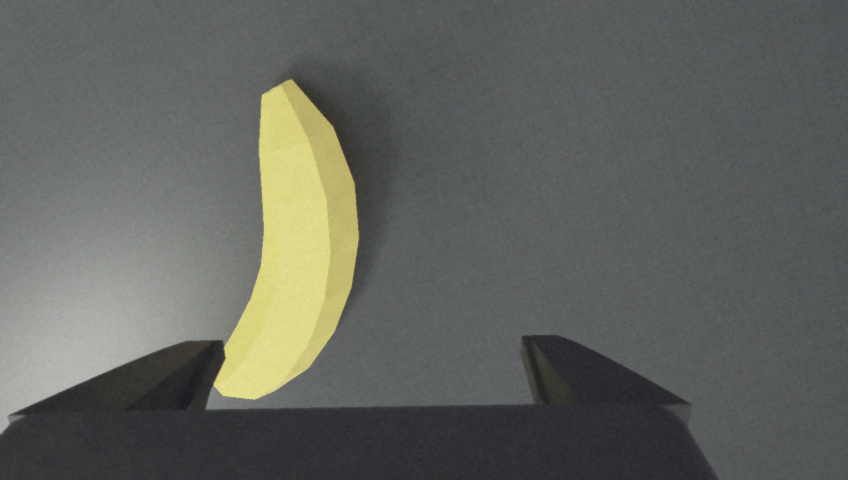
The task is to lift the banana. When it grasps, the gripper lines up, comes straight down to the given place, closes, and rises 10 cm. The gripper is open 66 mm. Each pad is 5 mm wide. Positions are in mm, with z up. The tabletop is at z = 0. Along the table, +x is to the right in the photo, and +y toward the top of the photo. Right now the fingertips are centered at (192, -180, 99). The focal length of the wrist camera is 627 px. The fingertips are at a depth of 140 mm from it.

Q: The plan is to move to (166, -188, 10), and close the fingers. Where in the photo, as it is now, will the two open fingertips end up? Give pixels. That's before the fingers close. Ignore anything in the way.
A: (222, 231) and (407, 228)

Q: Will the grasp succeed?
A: Yes.

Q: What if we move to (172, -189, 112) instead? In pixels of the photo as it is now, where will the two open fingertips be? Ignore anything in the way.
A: (119, 418) and (435, 413)
